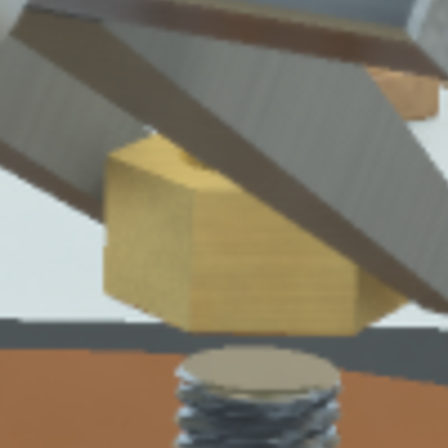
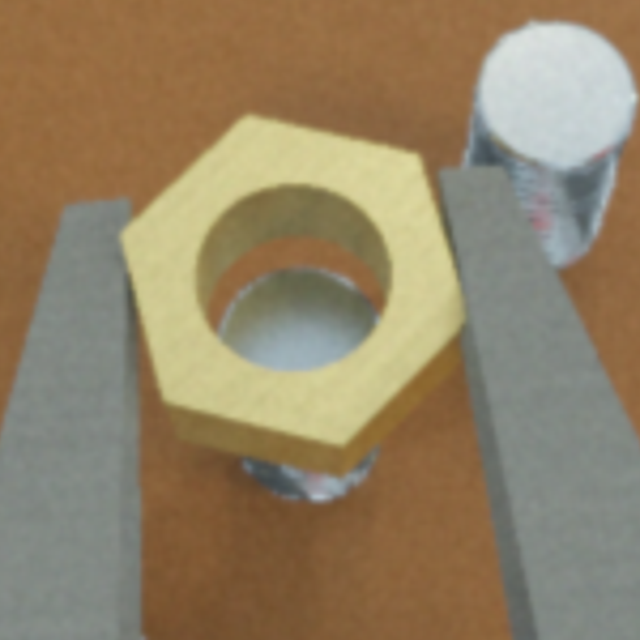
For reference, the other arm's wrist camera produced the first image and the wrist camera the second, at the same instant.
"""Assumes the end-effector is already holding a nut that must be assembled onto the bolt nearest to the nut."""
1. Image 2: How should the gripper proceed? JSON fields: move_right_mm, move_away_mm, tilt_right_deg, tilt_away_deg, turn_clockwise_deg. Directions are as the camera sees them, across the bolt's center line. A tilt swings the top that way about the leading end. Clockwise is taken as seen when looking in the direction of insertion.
{"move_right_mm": 0.1, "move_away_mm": 0.0, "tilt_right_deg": 0, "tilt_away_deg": 0, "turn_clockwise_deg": 0}
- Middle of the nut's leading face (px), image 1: (261, 298)
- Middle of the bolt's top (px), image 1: (259, 368)
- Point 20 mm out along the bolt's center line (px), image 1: (270, 90)
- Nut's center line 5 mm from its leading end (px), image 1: (263, 229)
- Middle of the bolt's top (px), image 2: (300, 344)
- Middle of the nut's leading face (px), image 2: (297, 323)
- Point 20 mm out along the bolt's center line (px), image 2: (293, 248)
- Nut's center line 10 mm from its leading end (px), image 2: (293, 276)
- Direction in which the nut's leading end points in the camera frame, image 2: [0.05, 0.36, 0.93]
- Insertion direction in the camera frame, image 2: [0.05, 0.36, 0.93]
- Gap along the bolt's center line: 0.50 cm
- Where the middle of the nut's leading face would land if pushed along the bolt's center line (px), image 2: (299, 345)
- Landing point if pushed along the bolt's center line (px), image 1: (258, 368)
